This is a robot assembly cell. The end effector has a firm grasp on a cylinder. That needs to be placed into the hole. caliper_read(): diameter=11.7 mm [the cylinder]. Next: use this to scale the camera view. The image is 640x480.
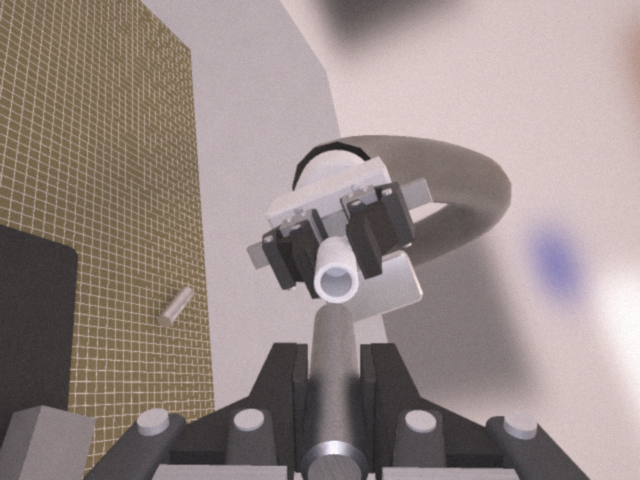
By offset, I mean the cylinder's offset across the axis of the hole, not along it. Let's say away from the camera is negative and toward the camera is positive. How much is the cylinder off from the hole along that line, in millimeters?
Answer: +1.4 mm
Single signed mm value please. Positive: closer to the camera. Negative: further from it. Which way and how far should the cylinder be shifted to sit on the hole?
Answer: -1.4
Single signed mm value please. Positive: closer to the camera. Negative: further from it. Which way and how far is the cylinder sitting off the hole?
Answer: 1.4
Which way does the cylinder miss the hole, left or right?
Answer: left
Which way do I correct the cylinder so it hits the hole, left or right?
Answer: right
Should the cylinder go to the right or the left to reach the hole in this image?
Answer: The right
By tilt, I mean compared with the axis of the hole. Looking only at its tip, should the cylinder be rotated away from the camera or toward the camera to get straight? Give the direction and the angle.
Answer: Toward the camera, 3°
